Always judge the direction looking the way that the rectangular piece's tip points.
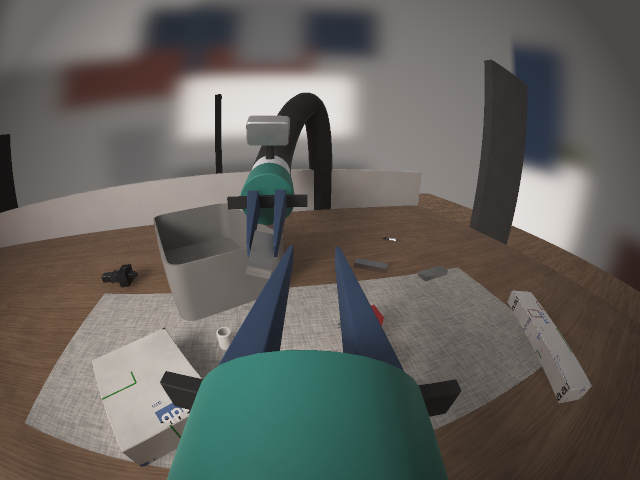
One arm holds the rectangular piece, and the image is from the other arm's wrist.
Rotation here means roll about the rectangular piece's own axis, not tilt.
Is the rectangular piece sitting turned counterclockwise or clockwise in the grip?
counterclockwise
